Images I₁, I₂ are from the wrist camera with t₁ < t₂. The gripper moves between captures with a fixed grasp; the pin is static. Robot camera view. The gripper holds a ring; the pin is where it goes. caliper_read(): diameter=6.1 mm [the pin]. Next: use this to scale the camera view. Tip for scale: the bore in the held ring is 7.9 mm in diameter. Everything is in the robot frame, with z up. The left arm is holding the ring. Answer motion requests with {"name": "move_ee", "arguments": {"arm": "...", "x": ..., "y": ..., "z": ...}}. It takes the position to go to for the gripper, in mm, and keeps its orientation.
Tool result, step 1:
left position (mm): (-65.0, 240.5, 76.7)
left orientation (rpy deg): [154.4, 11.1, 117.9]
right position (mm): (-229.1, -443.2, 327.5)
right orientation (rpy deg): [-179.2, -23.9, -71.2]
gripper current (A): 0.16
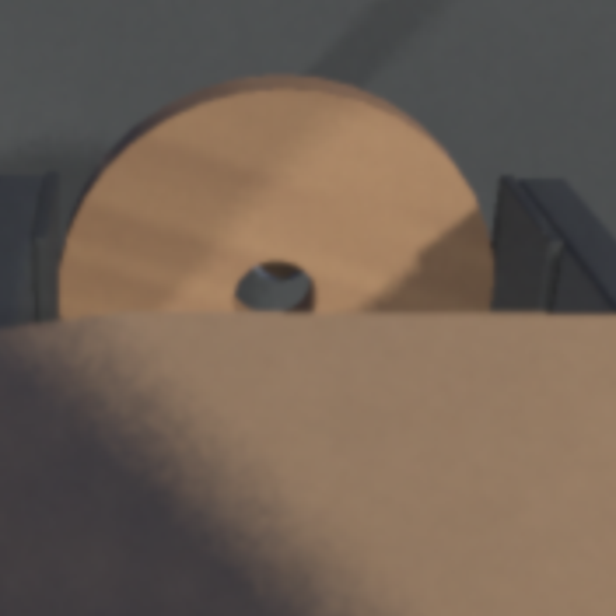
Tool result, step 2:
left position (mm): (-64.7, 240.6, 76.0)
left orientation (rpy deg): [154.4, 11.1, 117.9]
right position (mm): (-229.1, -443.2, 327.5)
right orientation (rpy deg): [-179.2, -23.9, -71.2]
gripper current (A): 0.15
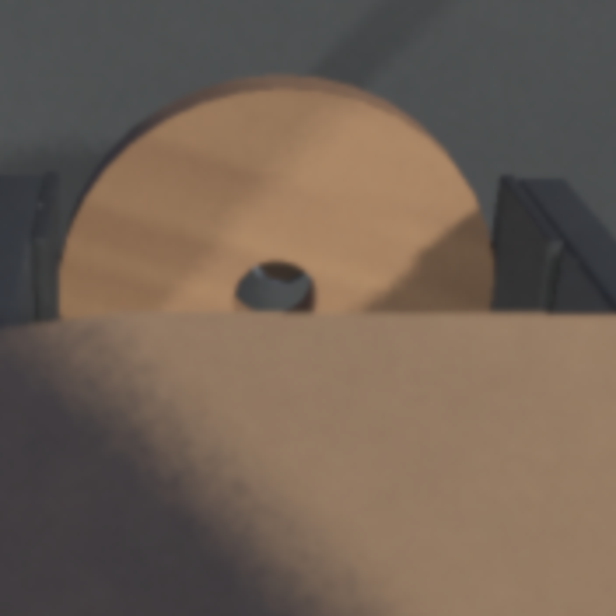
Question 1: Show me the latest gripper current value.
0.15 A
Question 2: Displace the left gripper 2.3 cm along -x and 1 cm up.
{"name": "move_ee", "arguments": {"arm": "left", "x": -87.7, "y": 240.6, "z": 86.0}}
